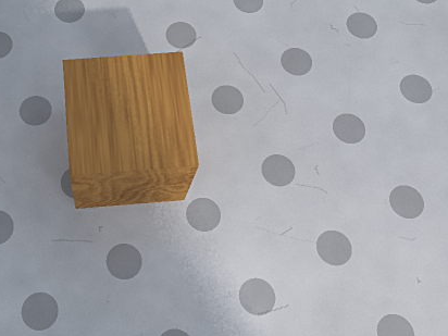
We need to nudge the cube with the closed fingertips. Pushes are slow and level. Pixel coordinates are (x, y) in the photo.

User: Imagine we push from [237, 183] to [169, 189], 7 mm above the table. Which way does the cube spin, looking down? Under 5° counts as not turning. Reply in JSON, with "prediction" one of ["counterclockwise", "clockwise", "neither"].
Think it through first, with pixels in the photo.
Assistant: In the photo, it goes mostly left.
The center of mass is at [126, 133]. Projected to the push's height, it's at [125, 149].
The push's line passes below the center of mass.
Pushing left, below the center of mass, turns it clockwise.
Answer: {"prediction": "clockwise"}
